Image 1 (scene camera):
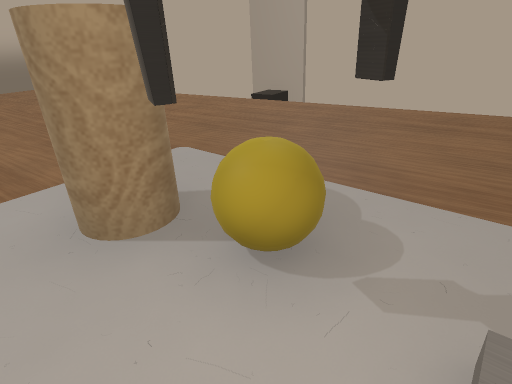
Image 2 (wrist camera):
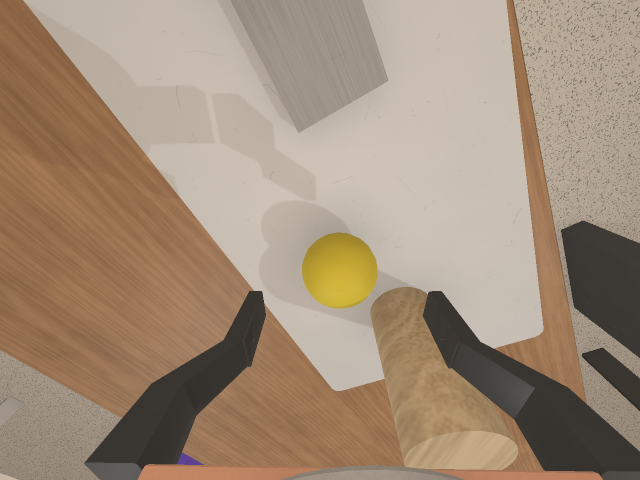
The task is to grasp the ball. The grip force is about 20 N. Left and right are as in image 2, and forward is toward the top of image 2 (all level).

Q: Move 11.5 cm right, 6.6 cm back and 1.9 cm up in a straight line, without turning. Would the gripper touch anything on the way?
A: Yes
